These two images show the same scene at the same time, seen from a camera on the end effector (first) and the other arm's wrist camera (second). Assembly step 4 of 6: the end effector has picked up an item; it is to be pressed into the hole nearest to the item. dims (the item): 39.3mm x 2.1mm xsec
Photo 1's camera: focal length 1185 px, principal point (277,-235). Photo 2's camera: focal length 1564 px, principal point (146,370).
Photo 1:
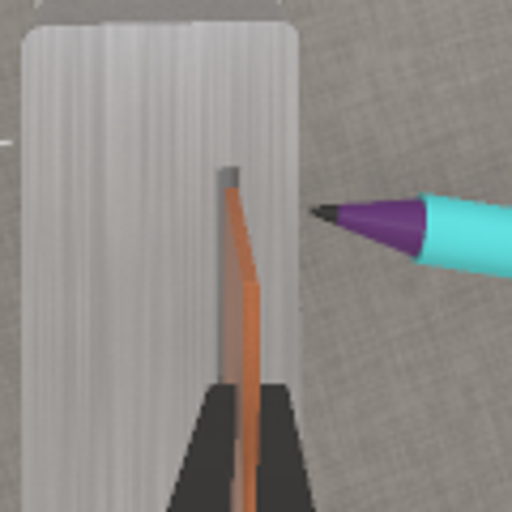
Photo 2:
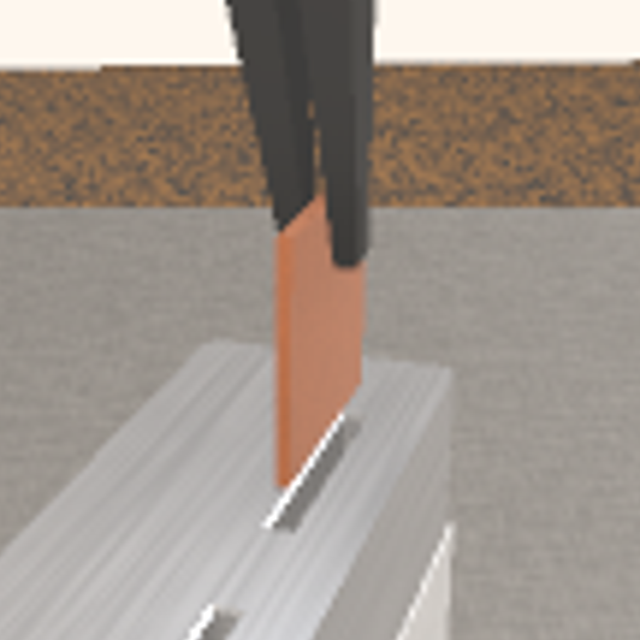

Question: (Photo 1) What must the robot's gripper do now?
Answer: It's lined up and straight, so slide it straight in.
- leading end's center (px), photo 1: (230,310)
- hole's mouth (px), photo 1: (228,294)
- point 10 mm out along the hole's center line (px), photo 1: (232,323)
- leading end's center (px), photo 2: (321,431)
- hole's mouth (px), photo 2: (320,466)
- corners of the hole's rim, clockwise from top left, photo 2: (345,413), (364,415), (291,529), (269,526)
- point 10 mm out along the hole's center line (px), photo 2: (321,404)
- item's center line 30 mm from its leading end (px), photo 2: (325,234)
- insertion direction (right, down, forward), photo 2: [0.03, 0.93, 0.38]
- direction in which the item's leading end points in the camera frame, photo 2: [0.02, 0.93, 0.38]
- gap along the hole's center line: 5.7 mm
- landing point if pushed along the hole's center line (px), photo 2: (320,466)
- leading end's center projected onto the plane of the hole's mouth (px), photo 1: (228,295)
